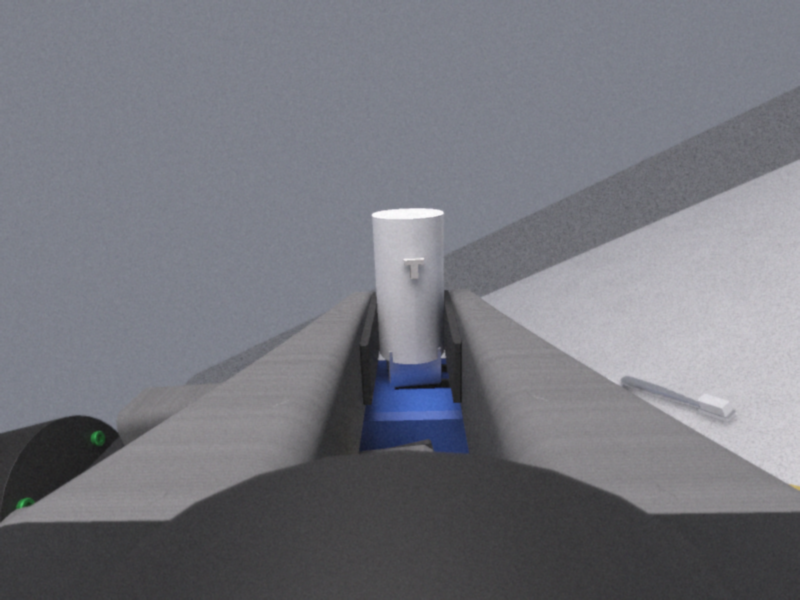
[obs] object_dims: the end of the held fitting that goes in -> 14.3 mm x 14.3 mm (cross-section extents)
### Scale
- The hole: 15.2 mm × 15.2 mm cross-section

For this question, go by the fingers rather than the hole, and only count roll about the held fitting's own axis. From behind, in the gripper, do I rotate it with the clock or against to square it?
with
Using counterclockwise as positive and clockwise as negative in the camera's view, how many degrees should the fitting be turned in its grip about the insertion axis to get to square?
-7.6°
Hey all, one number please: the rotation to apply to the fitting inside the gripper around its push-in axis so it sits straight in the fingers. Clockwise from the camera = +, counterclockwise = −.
7.6°
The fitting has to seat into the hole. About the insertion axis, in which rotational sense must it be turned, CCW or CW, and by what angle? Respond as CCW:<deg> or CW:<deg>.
CW:7.6
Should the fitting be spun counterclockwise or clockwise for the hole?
Clockwise
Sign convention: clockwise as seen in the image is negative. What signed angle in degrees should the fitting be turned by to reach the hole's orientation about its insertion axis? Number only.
-7.6
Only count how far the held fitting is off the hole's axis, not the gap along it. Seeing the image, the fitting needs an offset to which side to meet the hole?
The right
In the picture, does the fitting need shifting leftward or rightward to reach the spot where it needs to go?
It needs shifting rightward.
